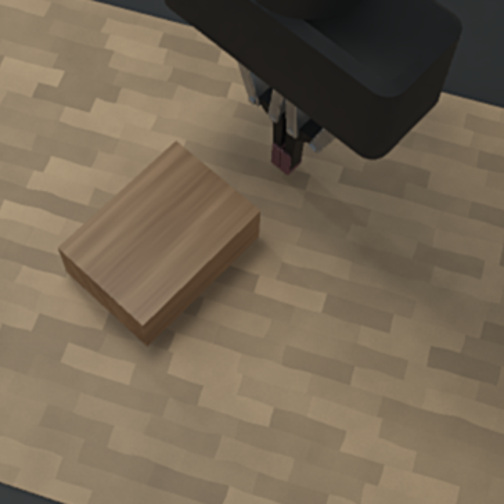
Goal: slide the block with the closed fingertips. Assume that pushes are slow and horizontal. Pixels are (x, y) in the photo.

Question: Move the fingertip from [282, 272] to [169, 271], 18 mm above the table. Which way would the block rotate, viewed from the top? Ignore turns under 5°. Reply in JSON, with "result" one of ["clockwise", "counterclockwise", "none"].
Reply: {"result": "clockwise"}
